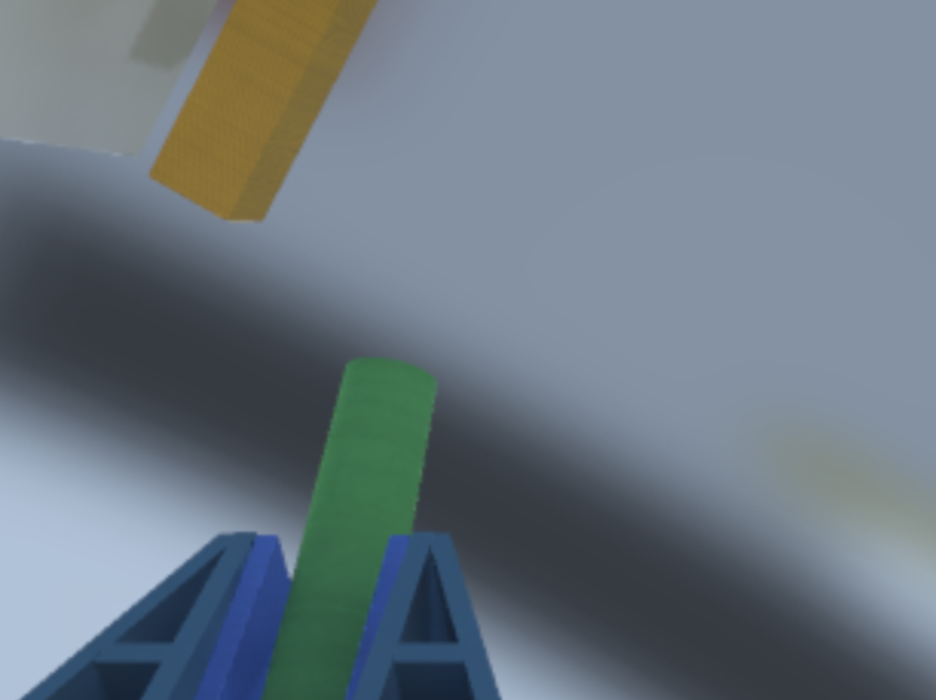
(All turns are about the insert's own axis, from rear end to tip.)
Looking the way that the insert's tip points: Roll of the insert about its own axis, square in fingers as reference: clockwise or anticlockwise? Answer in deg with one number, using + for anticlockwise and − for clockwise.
-17.9
